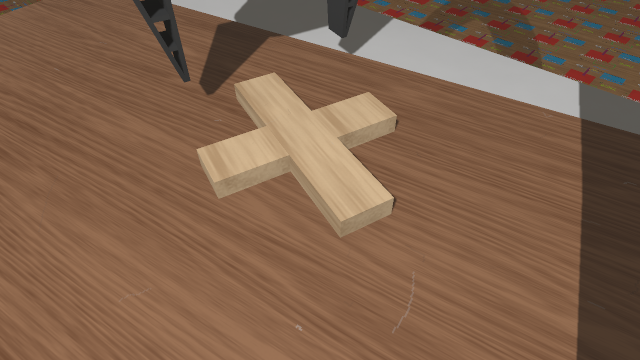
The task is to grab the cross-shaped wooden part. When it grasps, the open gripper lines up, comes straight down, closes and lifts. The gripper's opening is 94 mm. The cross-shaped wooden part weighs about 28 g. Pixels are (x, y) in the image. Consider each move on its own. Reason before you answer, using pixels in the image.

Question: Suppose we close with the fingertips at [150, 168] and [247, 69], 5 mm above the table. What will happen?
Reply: Way in: clear.
The fingers overlap it by 5 mm from their tips.
They only catch its edge, so the first finger pushes it aside.
Answer: A finger catches its edge, and pushes it aside.

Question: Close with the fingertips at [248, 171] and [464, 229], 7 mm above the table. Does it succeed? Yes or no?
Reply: Way in: a finger hits the cross-shaped wooden part at [248, 153].
Answer: No

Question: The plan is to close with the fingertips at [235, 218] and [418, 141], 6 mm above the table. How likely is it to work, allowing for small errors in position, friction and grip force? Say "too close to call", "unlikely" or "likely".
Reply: Way in: clear.
The fingers overlap it by 4 mm from their tips.
Width at the pads: 24 mm
Once gripped, the pads press on it head-on.
Weight: about 28 g
Center of mass: [301, 139], 31 mm horizontally from the middle of where it's gripped
The pads can hold that.
Answer: likely

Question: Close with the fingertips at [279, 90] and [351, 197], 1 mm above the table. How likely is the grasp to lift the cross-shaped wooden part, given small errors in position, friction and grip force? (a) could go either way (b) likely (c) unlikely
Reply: Way in: a finger hits the cross-shaped wooden part at [339, 193].
Answer: c

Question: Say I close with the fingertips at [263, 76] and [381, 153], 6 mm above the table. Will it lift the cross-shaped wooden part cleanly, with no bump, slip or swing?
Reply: Way in: clear.
The fingers overlap it by 4 mm from their tips.
Width at the pads: 74 mm
Once gripped, the pads press on it about 15° from head-on.
Weight: about 28 g
Center of mass: [301, 139], 24 mm horizontally from the middle of where it's gripped
The pads can hold that.
Answer: Yes.

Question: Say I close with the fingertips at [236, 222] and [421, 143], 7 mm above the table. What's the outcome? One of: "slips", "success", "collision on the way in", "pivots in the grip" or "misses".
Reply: Way in: clear.
The fingers overlap it by 3 mm from their tips.
Width at the pads: 24 mm
Once gripped, the pads press on it head-on.
Weight: about 28 g
Center of mass: [301, 139], 34 mm horizontally from the middle of where it's gripped
The pads can hold that.
Answer: success

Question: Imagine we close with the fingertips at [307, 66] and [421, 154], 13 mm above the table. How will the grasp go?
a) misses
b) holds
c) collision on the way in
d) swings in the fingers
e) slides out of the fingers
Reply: Way in: clear.
Between the pads: nothing. They close 3 mm short of it.
Answer: a

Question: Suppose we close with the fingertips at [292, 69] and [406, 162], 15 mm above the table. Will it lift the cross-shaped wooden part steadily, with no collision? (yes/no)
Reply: Way in: clear.
Between the pads: nothing. They close 5 mm short of it.
Answer: no
